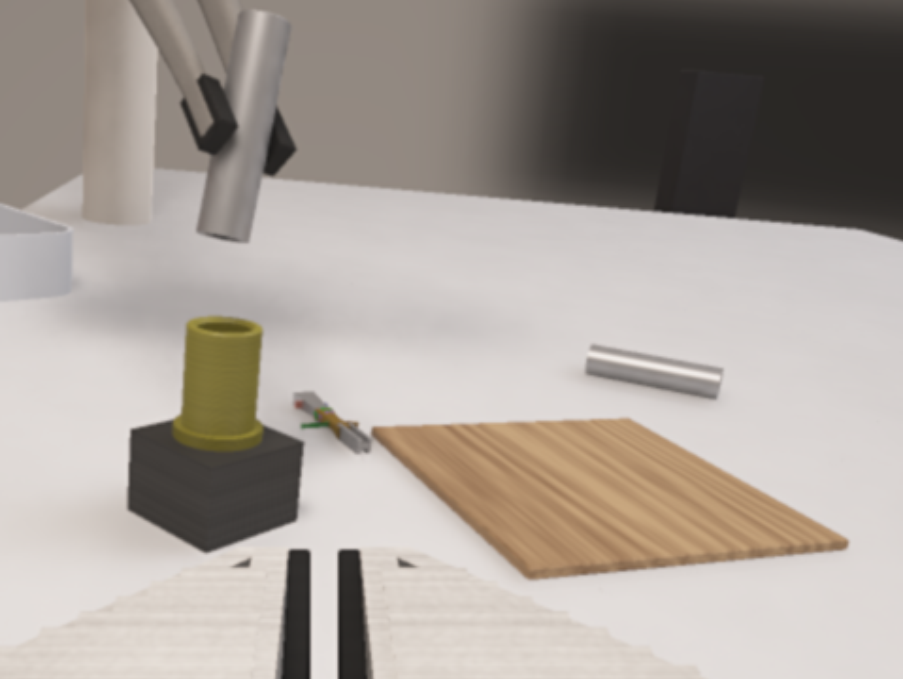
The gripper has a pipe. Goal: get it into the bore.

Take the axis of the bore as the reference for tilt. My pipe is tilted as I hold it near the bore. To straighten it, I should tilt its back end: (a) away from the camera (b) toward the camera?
b
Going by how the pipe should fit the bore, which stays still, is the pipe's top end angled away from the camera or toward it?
The top end is angled 15 degrees away from the camera.
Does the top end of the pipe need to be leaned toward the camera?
Yes
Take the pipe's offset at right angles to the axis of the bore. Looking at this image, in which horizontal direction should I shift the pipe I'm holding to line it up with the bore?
To the right.
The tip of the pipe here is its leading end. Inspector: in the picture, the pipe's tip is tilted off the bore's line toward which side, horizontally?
Left
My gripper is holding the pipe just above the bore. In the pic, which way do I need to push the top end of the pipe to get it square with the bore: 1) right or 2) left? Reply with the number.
2
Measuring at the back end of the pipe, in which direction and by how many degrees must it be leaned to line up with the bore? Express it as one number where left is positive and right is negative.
+7°
